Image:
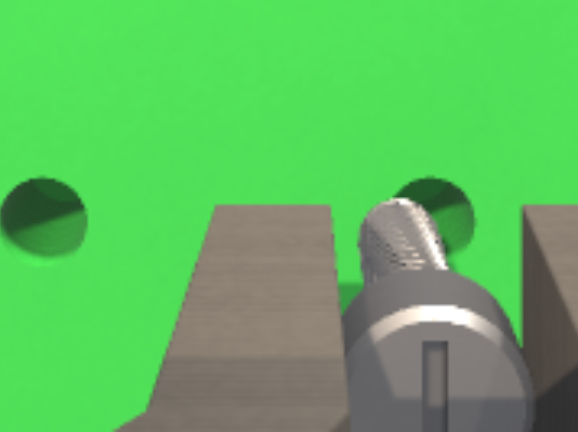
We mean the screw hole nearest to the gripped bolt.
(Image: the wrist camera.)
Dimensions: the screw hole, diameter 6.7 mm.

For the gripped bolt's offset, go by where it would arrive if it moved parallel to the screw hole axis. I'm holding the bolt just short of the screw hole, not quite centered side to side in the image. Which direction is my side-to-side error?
Leftward.
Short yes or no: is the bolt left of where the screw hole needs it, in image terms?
Yes
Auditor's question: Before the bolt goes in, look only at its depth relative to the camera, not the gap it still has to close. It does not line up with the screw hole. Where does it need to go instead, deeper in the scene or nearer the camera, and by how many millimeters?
Deeper in the scene, 0.8 mm
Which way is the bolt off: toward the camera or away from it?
Toward the camera, 0.8 mm.
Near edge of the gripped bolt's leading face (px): (388, 198)
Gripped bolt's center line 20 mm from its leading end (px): (426, 370)
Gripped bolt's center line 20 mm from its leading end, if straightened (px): (425, 370)
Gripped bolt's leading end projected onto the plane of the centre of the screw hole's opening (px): (394, 220)
